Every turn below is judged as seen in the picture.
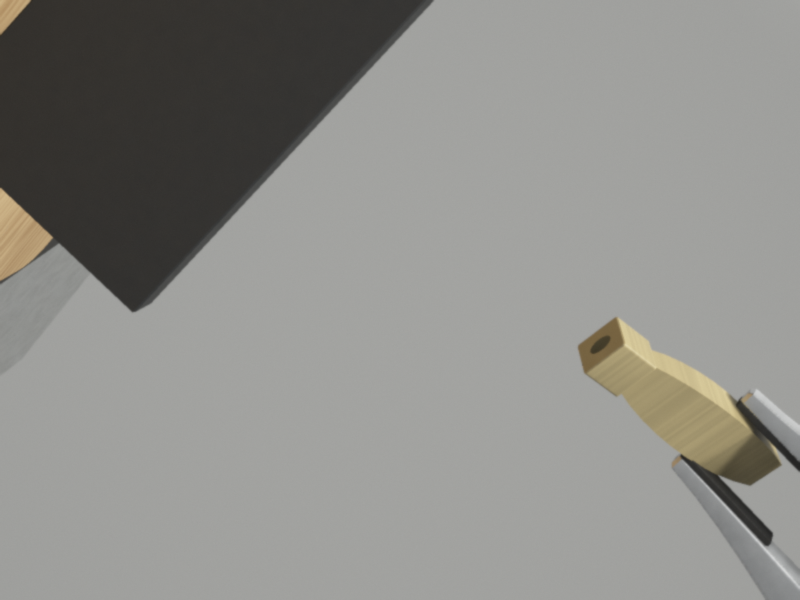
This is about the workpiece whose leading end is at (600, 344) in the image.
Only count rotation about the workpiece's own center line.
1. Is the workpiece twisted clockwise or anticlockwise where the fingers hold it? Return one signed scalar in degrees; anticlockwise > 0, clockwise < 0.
-11
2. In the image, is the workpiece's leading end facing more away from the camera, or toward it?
Toward
